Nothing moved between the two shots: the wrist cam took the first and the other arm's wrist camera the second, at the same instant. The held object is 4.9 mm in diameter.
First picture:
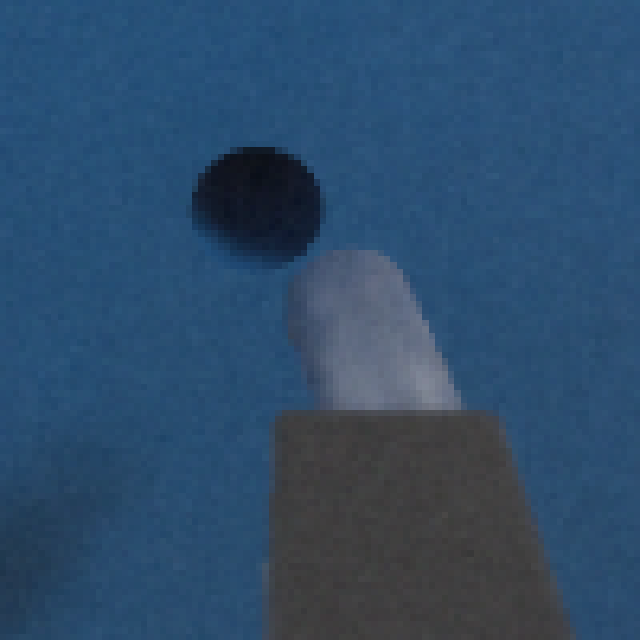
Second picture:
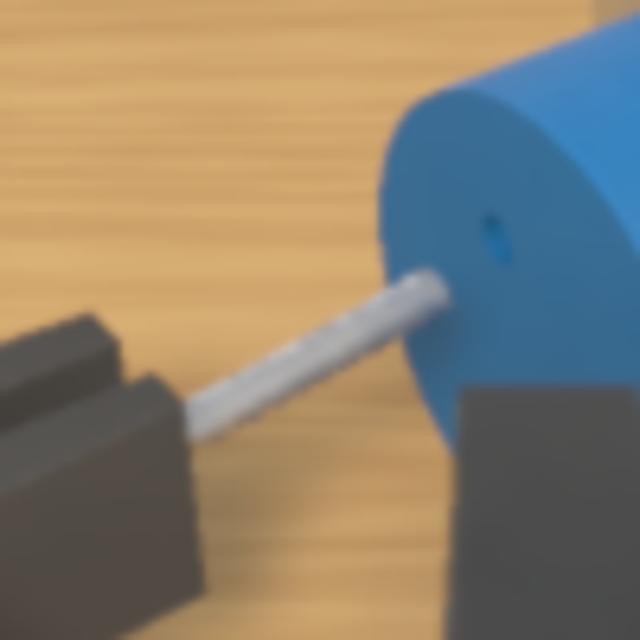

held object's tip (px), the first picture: (347, 307)
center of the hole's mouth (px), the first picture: (256, 209)
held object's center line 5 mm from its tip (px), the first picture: (369, 362)
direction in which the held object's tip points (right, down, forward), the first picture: [-0.08, -0.35, 0.93]
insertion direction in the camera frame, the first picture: [0.01, -0.29, 0.96]
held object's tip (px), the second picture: (434, 291)
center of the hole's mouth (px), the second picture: (497, 240)
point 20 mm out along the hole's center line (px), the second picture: (333, 309)
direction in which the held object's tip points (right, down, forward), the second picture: [0.80, -0.41, 0.44]
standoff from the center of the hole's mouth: 10 mm
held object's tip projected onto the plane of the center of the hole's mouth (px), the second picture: (513, 257)
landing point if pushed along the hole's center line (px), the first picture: (326, 224)
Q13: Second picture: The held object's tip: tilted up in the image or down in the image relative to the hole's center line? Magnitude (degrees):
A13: up, 5.7°
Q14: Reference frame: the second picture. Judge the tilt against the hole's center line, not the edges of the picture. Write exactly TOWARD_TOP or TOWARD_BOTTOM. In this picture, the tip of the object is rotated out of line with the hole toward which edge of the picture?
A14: TOWARD_TOP
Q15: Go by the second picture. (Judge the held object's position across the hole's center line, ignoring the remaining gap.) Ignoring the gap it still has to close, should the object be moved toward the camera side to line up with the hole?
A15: No
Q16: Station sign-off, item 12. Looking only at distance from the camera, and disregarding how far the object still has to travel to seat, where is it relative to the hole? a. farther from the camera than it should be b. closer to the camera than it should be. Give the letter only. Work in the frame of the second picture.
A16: b
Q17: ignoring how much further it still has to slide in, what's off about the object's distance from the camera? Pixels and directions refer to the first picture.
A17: it's too far
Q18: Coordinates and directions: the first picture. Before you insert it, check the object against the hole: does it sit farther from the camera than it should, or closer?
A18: Farther
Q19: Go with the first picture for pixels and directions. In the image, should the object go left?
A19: Yes
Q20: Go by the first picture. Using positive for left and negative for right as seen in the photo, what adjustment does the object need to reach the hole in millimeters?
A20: +3 mm
